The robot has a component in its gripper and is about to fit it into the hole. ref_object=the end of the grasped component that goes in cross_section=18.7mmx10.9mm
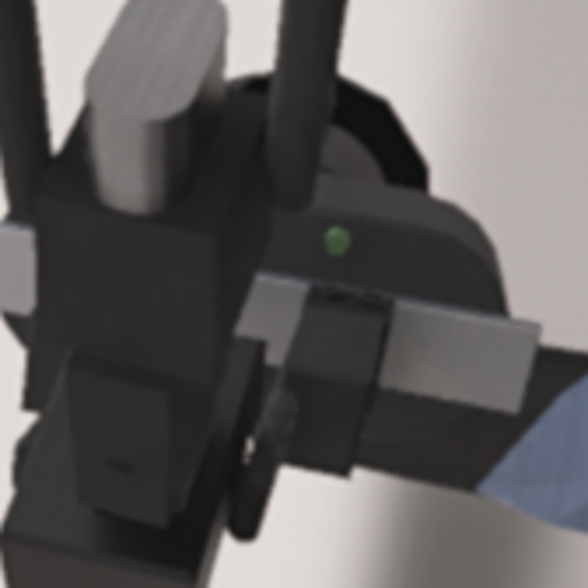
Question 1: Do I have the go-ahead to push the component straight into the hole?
Not yet. Twist the component 3.1° anticlockwise, as seen from its back end. Then slide it straight in.
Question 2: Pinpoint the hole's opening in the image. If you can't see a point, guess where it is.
(156, 463)
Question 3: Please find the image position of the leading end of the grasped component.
(157, 462)
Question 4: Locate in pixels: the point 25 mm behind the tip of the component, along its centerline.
(157, 337)
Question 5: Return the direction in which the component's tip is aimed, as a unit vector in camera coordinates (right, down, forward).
[0.01, 0.55, 0.83]
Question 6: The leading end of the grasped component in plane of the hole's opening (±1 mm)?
Yes
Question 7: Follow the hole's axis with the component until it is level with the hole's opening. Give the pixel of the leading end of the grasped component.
(157, 463)
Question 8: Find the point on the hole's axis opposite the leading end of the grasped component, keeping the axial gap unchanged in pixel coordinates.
(156, 462)
